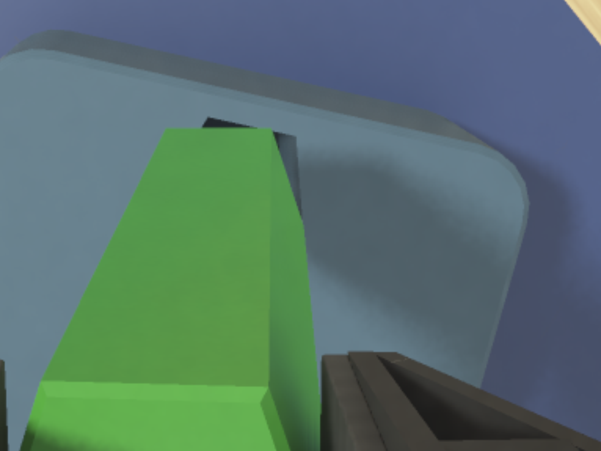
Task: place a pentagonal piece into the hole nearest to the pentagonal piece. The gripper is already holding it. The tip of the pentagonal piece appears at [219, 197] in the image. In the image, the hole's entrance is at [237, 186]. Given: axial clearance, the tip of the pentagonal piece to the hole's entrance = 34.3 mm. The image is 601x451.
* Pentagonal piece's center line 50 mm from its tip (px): [192, 339]
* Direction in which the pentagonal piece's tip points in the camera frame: [0.10, -0.18, 0.98]
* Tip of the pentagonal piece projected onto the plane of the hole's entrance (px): [206, 147]
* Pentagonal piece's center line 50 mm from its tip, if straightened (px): [254, 331]
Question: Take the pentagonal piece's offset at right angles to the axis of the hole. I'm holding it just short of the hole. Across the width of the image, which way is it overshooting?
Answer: To the left.
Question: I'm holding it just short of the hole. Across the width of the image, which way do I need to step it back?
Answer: To the right.
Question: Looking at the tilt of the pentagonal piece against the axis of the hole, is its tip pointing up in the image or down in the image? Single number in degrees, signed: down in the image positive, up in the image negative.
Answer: -0.9
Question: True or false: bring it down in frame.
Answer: True
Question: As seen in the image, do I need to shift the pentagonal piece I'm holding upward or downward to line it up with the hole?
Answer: downward
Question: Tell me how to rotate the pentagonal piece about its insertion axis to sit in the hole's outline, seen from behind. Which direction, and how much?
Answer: Clockwise, 13.5 degrees
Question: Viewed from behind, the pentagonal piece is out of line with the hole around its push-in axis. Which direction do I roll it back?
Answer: Clockwise
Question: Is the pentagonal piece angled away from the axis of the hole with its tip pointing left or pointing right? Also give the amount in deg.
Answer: Right, 6.5°
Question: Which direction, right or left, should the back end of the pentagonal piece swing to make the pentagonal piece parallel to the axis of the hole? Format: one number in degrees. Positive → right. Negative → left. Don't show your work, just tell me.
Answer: 6.5
